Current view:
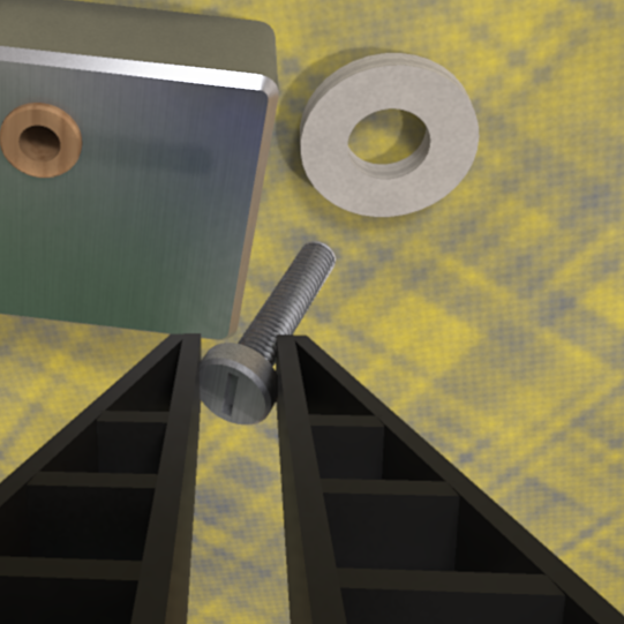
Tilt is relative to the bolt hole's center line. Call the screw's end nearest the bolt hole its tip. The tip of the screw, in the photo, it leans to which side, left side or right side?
right

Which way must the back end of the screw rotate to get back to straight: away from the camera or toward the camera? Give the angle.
Toward the camera, 3°

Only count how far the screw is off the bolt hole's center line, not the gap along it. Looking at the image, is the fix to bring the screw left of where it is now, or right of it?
The fix is to bring it left.

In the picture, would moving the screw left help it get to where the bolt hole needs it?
Yes

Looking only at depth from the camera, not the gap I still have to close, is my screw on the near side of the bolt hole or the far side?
It's on the far side.

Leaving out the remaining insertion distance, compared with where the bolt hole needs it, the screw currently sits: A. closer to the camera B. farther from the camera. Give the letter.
B
